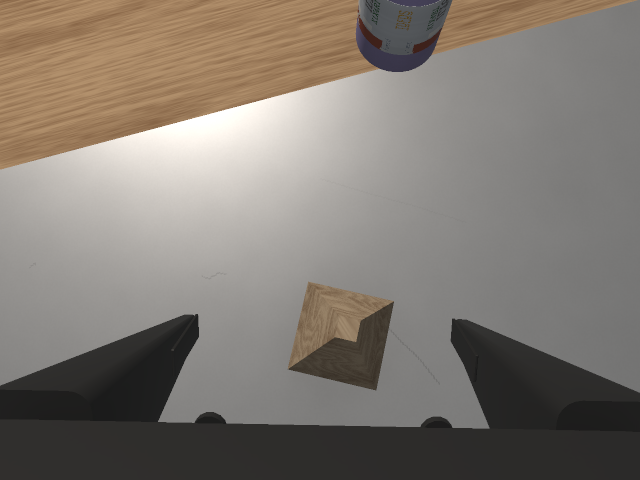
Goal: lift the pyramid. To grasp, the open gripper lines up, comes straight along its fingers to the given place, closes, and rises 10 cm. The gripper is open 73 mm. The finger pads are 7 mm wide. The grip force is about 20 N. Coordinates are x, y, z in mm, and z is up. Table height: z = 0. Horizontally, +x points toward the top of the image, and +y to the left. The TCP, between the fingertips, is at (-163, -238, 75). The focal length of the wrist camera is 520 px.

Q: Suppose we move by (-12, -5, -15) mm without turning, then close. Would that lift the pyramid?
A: No

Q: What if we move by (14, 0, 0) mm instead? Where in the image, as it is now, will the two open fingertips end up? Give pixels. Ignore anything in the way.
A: (201, 276) and (448, 280)

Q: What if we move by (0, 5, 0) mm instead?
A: (180, 325) and (432, 329)
